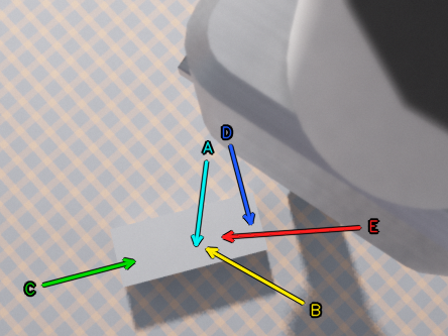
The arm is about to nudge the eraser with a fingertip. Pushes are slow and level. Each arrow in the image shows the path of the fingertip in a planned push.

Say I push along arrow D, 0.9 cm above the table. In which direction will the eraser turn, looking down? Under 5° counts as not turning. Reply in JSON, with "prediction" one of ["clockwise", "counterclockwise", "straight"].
{"prediction": "clockwise"}
